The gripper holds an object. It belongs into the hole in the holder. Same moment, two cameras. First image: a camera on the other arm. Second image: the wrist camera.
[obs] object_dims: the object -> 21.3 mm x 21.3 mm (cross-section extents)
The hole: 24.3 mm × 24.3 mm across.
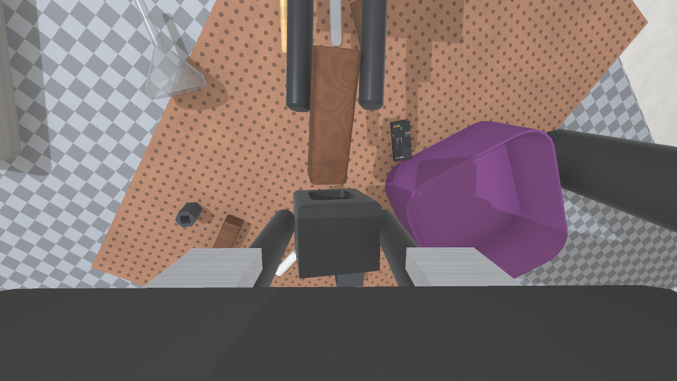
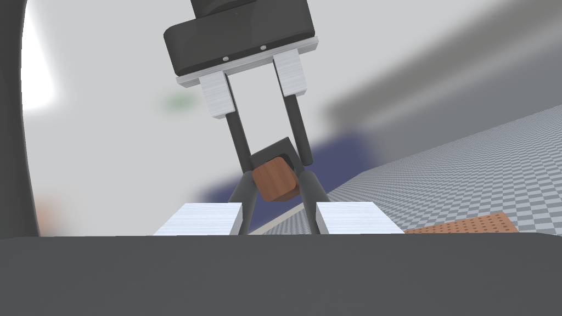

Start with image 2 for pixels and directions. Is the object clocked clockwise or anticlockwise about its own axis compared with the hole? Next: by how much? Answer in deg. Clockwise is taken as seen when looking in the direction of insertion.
1° anticlockwise
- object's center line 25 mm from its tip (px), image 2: [284, 184]
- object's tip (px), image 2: [288, 186]
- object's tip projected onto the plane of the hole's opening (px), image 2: [288, 184]
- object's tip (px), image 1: [326, 176]
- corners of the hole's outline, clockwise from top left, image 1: [306, 191], [347, 190], [358, 198], [311, 200]
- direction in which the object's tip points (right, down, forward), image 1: [-0.09, 0.88, 0.47]
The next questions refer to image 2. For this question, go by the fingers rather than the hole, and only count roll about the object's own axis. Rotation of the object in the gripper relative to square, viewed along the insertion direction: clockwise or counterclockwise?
Counterclockwise
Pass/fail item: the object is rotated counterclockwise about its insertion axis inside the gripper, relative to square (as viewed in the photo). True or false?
True
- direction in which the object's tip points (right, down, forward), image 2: [0.16, 0.19, 0.97]
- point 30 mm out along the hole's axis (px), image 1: [330, 139]
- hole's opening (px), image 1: [330, 195]
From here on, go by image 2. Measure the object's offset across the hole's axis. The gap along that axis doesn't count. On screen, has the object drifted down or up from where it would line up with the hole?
Down
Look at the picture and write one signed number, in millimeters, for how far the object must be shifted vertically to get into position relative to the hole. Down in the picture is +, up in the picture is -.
-14.1 mm
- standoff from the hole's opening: 8.4 mm
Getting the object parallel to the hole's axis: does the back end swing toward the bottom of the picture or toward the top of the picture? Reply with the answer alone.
down
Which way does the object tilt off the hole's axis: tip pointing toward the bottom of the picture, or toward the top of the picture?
down
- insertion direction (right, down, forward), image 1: [0.00, 0.98, 0.18]
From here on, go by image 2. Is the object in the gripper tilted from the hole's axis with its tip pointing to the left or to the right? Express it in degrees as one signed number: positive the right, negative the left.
10
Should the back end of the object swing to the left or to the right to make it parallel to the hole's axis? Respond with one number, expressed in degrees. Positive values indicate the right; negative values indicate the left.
10
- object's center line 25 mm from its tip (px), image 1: [329, 136]
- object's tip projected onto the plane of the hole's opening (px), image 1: [326, 190]
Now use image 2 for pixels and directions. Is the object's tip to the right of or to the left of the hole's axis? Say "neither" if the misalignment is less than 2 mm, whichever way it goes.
right
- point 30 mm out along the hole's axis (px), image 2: [280, 174]
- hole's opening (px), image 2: [280, 169]
